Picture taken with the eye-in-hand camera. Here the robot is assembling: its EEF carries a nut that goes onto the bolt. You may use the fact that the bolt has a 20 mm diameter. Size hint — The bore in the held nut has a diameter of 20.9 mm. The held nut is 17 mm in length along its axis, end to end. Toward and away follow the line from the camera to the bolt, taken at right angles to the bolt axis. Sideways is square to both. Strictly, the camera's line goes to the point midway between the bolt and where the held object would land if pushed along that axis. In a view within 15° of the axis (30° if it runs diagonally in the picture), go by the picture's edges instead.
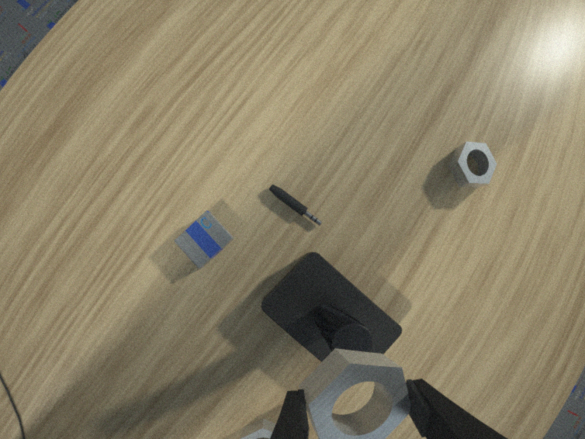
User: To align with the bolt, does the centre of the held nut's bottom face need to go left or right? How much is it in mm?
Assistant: 12.6 mm right
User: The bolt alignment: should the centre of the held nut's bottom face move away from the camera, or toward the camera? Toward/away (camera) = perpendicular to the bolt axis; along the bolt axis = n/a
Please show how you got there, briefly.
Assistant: Leading end at (347, 390), bolt at (352, 343)
Gap along the axis ≈ 35.2 mm
Pushed straight on, it lands at (332, 363)
Its miss has a component of 4.8 px away from the camera
Scale that way ≈ 1.97 px/mm
Offset = 4.8 / 1.97 = 2.4 mm
Answer: toward
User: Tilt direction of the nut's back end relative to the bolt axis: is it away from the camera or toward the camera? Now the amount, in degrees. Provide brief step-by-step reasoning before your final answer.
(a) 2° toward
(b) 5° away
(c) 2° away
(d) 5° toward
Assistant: If it were straight, the nut would be seen about 25° from end-on
It's seen about 30° from end-on
Its back end leans 30 - 25 = 5° away from the camera, so its leading end points toward the camera
Answer: b
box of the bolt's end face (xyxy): [333, 325, 371, 362]
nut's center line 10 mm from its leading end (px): (356, 401)
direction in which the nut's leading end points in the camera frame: [-0.10, 0.24, 0.96]
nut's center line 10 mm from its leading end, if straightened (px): (353, 400)
